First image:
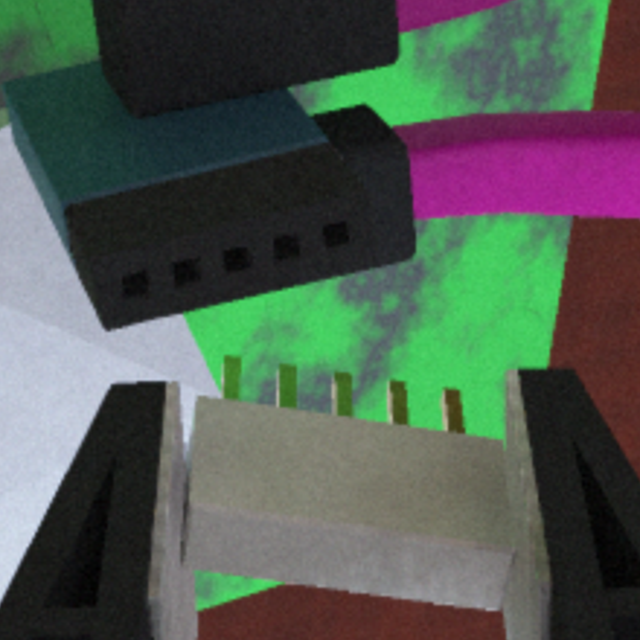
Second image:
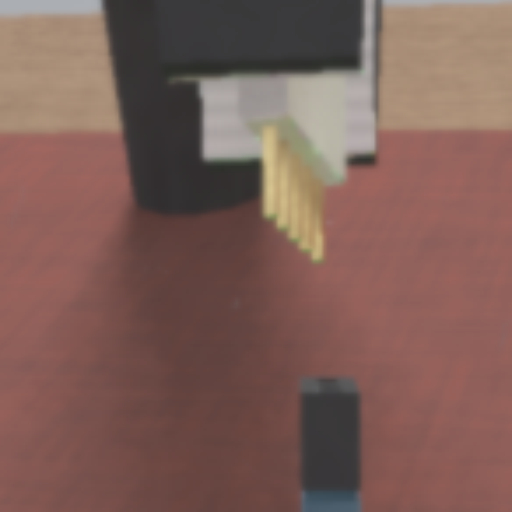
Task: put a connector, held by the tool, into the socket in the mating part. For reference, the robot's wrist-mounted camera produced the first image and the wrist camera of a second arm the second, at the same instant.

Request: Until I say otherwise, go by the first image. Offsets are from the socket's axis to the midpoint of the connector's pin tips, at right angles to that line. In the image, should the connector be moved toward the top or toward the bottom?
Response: Top

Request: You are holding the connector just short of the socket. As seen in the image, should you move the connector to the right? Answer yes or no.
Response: No

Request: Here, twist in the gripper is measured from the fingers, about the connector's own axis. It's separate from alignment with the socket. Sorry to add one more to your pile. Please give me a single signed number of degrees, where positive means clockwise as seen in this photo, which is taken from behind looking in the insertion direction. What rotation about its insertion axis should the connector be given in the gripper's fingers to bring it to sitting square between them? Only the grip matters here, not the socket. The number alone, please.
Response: -12

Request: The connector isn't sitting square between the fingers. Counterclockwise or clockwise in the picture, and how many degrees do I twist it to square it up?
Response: Counterclockwise, 12°

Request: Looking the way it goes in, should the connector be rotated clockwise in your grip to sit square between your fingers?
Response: No

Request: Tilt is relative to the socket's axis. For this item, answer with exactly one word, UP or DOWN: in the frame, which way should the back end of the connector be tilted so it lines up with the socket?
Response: UP

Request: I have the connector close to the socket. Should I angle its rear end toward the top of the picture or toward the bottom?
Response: Top

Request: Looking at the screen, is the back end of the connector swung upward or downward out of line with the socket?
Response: downward

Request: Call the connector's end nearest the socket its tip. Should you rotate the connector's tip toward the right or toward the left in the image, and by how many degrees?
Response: Toward the left, 16°

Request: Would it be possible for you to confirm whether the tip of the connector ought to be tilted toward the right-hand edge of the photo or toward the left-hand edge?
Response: It ought to be tilted toward the left-hand edge.

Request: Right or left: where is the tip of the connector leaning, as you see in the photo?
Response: right

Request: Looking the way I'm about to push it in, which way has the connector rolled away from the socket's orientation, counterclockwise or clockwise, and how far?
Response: Clockwise, 17°.

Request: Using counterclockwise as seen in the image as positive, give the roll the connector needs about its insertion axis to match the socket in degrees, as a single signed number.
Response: 17

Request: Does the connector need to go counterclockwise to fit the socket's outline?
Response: Yes
